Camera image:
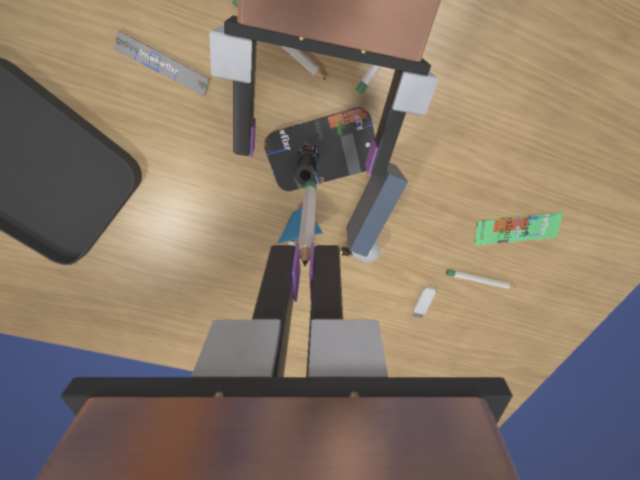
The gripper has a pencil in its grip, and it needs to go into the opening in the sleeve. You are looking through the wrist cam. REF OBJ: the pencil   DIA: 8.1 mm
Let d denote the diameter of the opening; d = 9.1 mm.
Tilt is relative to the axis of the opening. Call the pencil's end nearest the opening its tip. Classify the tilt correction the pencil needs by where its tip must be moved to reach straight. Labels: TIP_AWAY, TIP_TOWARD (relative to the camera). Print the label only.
TIP_AWAY

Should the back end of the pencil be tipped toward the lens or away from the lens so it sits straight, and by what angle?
Toward the lens, 1.7°

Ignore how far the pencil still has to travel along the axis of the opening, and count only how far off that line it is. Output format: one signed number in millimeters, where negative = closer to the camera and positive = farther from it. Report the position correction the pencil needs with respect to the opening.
4.7

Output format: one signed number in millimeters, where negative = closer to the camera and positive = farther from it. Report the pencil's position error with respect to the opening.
-4.7

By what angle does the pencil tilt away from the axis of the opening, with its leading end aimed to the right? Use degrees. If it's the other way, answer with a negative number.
-0.7

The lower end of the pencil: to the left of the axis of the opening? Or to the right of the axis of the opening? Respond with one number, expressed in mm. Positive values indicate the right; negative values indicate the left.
+4.9
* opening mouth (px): (305, 175)
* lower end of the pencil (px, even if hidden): (310, 186)
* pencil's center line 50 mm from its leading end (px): (308, 218)
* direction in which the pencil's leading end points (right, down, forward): [-0.02, -0.51, 0.86]
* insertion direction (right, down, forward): [-0.01, -0.49, 0.87]

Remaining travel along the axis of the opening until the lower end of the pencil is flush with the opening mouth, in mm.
Unclear at this size: about 16 to 44 mm. A closer look would help.
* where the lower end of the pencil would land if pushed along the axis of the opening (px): (312, 170)
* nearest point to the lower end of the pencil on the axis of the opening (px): (302, 191)
